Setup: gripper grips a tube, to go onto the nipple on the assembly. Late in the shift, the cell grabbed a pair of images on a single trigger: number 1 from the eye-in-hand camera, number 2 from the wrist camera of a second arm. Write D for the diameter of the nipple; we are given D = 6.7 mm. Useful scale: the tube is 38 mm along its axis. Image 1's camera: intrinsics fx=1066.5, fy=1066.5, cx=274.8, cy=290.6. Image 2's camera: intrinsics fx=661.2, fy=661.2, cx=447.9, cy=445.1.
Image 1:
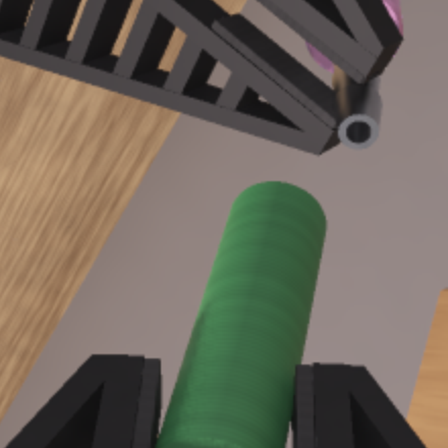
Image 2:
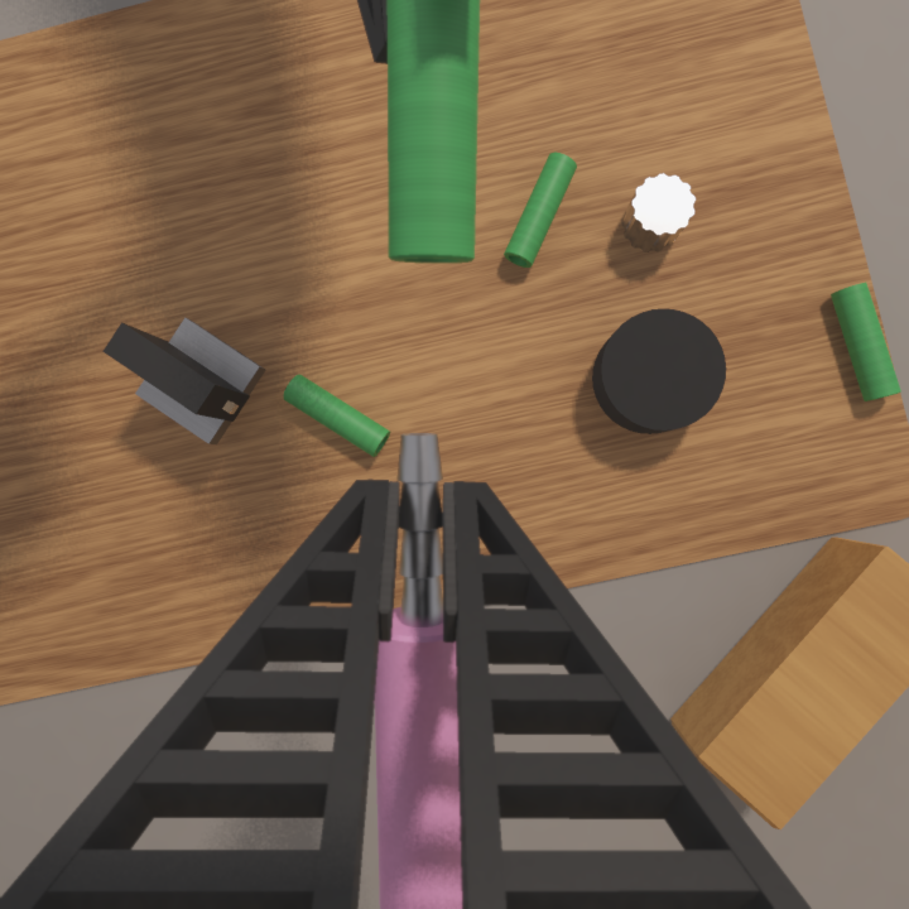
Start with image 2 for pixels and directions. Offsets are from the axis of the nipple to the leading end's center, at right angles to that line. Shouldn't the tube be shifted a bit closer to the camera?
No
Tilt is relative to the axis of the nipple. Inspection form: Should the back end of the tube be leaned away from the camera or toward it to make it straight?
The back end should be leaned 6° away from the camera.
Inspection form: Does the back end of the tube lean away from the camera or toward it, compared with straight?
The back end leans 6° toward the camera.
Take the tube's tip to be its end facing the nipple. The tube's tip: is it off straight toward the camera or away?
Away, by 6°.
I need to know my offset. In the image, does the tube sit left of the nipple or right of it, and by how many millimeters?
Right of it, 2.0 mm
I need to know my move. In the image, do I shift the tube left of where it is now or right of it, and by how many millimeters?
Left of it, 2.0 mm
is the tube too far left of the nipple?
no
